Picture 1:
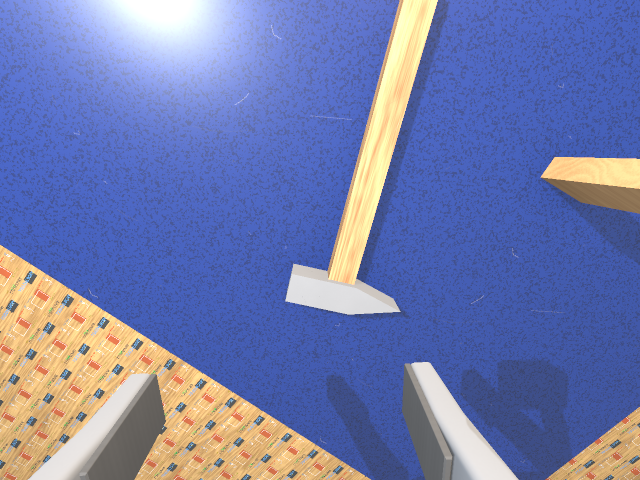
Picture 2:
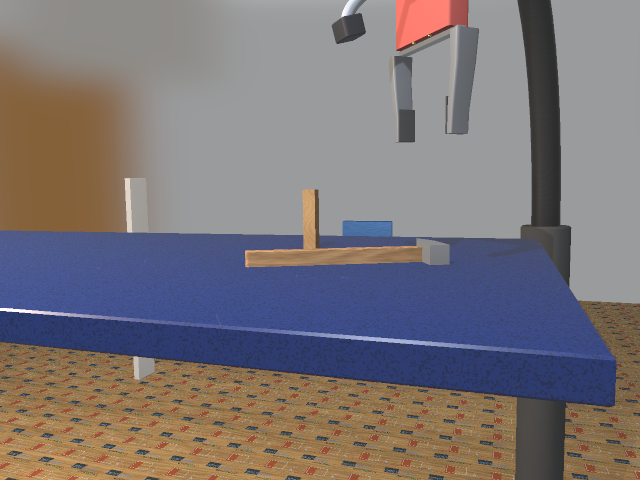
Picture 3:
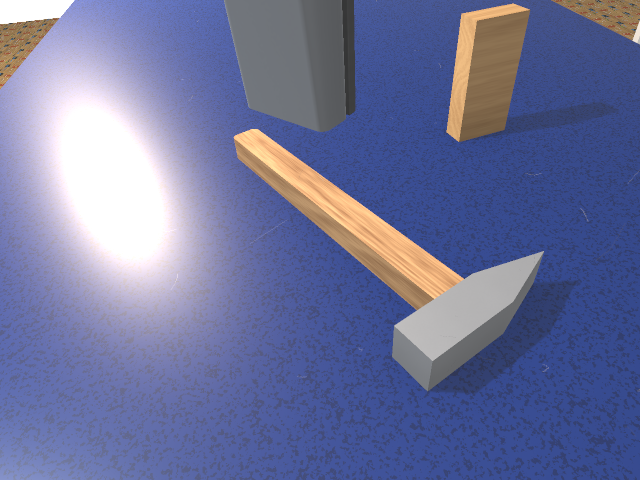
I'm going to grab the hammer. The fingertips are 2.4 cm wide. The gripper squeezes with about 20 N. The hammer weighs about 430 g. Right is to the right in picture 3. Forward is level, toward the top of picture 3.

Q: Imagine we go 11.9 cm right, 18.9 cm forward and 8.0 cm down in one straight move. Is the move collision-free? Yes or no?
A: Yes
